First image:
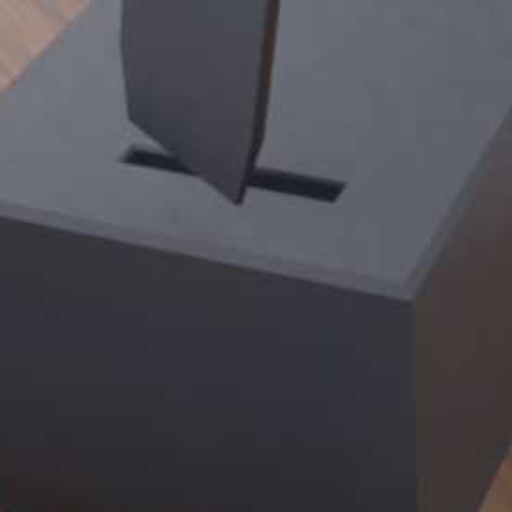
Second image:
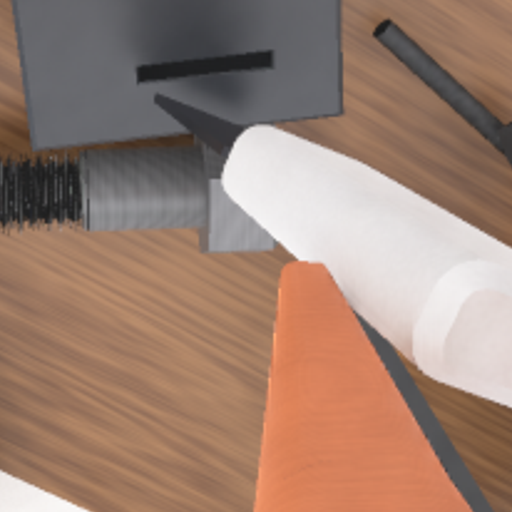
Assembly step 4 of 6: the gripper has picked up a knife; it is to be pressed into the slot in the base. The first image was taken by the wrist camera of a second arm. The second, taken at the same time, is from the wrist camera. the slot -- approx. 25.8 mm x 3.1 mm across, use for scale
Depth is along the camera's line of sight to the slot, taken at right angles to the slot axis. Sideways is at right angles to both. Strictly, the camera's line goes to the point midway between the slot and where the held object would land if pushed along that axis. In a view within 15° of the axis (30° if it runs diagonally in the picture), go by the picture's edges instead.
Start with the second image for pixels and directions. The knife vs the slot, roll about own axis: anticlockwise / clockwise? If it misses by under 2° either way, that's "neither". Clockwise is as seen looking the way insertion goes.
clockwise
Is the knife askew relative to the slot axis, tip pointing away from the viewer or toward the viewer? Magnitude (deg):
away, 8°
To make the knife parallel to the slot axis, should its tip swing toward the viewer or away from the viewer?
toward
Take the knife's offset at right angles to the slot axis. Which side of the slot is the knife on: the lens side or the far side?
the far side
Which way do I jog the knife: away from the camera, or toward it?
toward
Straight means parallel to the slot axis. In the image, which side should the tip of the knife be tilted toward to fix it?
Right
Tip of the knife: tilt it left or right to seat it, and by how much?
Right by 10°
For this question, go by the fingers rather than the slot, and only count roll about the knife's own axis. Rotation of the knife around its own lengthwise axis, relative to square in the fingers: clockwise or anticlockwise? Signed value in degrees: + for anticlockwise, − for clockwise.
-21
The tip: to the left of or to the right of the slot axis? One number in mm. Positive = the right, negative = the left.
-3
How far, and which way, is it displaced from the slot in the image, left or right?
3 mm left
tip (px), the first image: (183, 160)
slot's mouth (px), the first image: (230, 172)
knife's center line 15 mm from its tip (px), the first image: (194, 23)
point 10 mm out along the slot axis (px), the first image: (220, 91)
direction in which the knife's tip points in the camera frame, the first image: [-0.14, 0.76, 0.64]
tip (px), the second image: (204, 113)
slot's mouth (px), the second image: (205, 67)
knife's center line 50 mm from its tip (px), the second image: (285, 171)
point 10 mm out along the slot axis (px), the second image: (212, 85)
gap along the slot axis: 6 mm
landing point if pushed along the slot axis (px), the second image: (200, 103)
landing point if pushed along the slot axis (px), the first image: (190, 206)
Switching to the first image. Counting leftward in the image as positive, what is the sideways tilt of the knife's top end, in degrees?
-12°
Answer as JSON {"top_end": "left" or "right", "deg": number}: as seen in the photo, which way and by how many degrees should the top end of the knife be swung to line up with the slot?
{"top_end": "left", "deg": 12}
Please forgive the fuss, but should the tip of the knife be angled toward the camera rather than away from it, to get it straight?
No
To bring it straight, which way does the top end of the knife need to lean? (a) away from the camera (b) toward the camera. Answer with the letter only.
b
